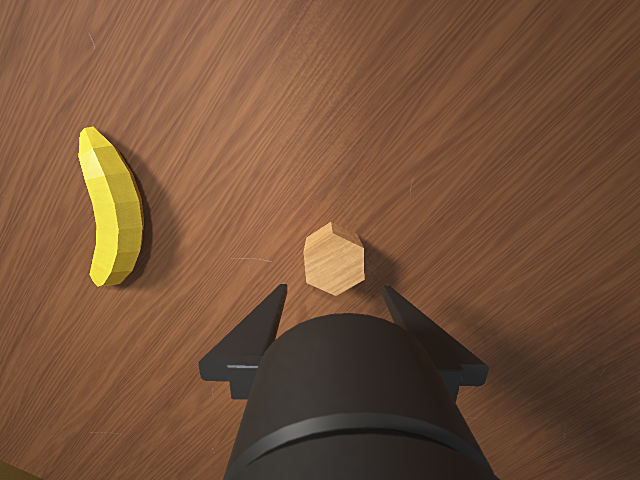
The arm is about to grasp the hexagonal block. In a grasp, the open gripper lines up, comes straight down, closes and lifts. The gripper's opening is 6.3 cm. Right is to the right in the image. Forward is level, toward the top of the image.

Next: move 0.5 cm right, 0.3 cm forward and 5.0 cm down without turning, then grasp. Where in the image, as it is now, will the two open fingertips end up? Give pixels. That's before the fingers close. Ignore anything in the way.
[301, 256] and [374, 257]

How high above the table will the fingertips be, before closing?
2.1 cm

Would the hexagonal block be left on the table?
No

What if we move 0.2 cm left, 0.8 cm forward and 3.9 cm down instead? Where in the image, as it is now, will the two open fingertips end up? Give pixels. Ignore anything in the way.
[291, 256] and [369, 257]

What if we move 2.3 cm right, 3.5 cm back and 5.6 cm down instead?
[322, 292] and [389, 293]

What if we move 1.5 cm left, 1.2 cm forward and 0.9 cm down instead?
[265, 266] and [357, 267]

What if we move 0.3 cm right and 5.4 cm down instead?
[299, 258] and [371, 259]

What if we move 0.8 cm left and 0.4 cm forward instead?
[274, 282] and [369, 284]

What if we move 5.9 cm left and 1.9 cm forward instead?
[194, 261] and [292, 263]

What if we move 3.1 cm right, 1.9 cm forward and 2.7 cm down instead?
[332, 248] and [416, 249]

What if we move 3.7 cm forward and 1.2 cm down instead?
[287, 229] and [382, 231]
